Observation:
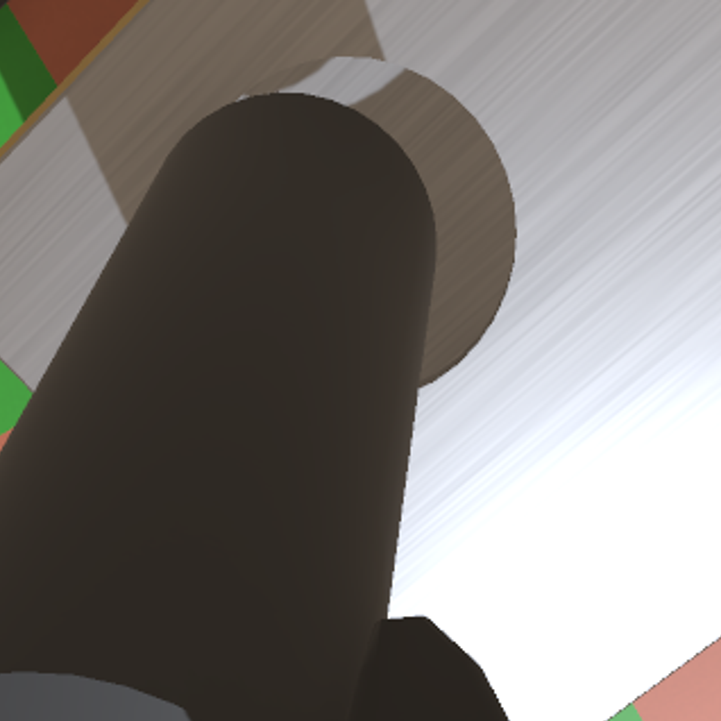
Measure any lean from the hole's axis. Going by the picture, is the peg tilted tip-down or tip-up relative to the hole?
tip-up
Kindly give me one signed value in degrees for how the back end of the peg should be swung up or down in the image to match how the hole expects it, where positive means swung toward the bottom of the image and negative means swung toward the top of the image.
-5°
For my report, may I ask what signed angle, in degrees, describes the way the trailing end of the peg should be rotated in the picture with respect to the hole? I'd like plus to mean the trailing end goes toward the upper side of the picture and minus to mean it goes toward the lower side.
+5°
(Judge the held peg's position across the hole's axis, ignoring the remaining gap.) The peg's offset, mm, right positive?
-5 mm
